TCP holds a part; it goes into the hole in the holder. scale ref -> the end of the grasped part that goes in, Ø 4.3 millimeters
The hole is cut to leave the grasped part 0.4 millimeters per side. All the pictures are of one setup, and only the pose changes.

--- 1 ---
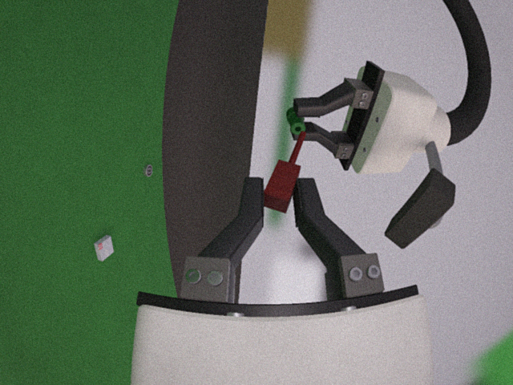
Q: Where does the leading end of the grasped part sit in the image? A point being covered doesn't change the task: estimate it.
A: (303, 133)
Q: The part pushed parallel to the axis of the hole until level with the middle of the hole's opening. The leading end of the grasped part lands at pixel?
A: (299, 118)
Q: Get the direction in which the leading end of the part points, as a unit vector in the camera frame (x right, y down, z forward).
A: [0.37, -0.76, 0.53]
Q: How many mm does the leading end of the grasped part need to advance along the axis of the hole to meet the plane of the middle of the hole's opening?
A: 19.2 mm

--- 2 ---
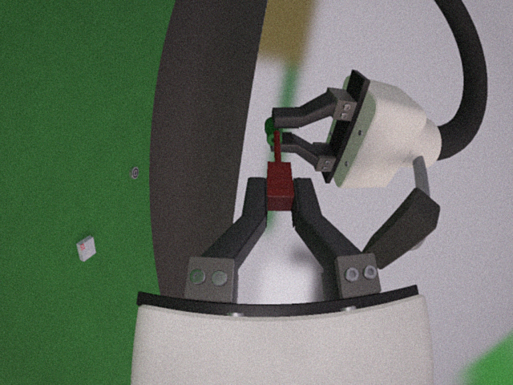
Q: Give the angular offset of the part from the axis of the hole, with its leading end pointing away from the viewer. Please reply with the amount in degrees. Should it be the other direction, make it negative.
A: 0
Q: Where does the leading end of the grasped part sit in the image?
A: (276, 132)
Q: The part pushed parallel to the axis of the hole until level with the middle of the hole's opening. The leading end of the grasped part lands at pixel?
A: (276, 128)
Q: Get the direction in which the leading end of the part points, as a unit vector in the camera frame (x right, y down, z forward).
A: [0.04, -0.78, 0.62]
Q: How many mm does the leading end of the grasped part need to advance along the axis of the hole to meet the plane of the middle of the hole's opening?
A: 5.6 mm

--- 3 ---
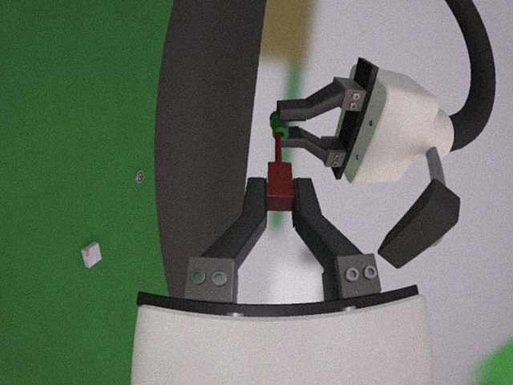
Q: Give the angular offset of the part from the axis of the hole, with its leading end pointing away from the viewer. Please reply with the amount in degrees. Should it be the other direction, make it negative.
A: +2
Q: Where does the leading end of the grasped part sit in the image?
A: (277, 134)
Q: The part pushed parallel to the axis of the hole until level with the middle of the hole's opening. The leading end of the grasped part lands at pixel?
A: (277, 133)
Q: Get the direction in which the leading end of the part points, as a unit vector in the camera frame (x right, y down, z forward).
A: [0.06, -0.77, 0.64]
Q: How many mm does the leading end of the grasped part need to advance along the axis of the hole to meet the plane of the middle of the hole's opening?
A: 0.2 mm

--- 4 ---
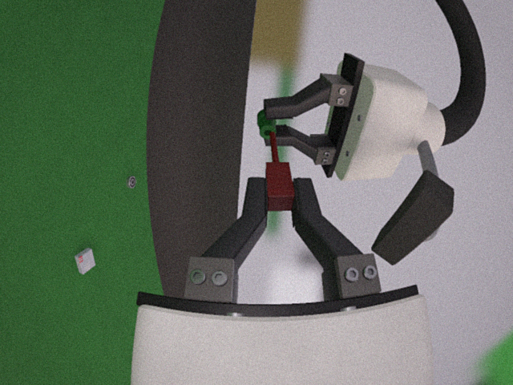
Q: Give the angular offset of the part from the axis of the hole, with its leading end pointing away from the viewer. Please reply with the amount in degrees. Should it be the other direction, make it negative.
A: 0
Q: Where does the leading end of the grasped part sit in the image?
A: (272, 133)
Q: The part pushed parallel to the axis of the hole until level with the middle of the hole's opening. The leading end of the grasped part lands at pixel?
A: (272, 133)
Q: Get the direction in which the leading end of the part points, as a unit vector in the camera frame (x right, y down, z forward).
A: [-0.01, -0.77, 0.64]
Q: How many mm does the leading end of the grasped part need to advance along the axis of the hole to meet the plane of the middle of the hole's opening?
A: 0.3 mm

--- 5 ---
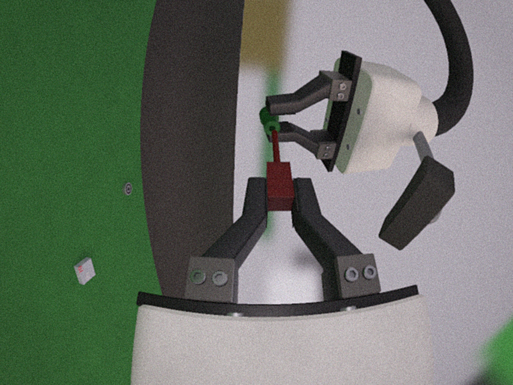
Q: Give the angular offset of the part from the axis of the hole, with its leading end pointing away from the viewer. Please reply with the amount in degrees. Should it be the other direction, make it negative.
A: -1
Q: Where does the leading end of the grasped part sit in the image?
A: (274, 132)
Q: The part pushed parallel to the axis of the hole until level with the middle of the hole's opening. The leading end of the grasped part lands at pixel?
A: (273, 128)
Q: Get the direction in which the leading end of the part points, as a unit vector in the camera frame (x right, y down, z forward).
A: [0.01, -0.79, 0.62]
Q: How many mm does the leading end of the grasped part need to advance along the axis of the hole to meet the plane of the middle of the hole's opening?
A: 4.7 mm

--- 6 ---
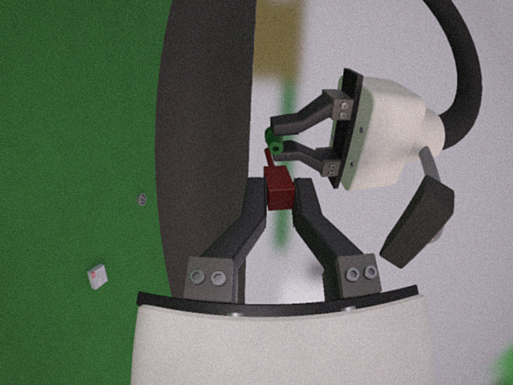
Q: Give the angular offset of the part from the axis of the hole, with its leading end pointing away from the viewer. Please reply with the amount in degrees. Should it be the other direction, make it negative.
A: +10
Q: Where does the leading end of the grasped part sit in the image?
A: (266, 150)
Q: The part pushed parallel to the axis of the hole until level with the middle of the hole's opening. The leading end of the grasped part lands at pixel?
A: (266, 149)
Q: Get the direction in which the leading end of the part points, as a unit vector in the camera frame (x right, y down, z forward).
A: [-0.08, -0.57, 0.82]
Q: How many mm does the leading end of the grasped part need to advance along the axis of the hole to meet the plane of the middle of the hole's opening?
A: 1.1 mm

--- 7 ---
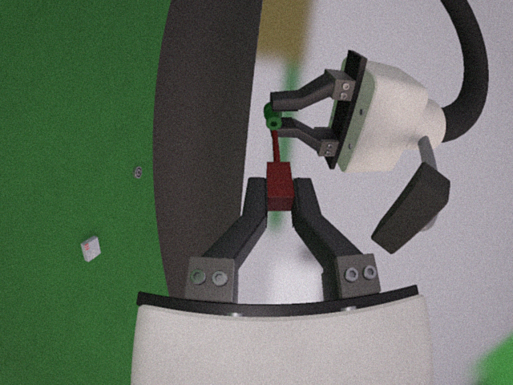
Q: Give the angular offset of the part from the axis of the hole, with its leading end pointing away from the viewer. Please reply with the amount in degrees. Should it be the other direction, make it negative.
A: 0
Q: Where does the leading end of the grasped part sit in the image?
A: (274, 132)
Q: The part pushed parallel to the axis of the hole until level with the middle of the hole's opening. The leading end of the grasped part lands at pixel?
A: (273, 124)
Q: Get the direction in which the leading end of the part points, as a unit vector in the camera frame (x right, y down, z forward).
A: [0.01, -0.79, 0.62]
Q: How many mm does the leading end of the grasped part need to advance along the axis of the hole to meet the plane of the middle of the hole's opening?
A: 10.6 mm

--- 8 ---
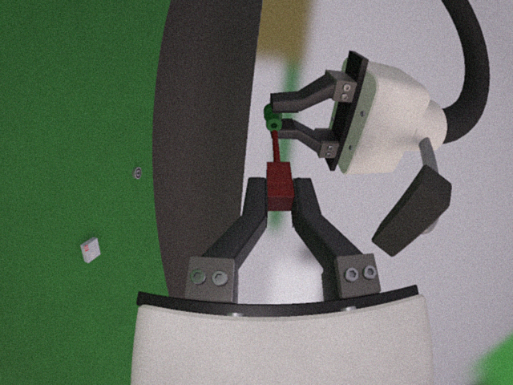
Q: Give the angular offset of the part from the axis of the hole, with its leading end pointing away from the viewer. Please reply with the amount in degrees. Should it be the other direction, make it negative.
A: 0
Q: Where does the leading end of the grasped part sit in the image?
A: (274, 132)
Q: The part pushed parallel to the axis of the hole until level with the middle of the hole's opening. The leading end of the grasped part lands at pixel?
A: (273, 125)
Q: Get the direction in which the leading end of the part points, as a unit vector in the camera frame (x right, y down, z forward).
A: [0.01, -0.79, 0.62]
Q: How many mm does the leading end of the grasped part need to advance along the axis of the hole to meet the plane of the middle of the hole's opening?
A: 8.4 mm
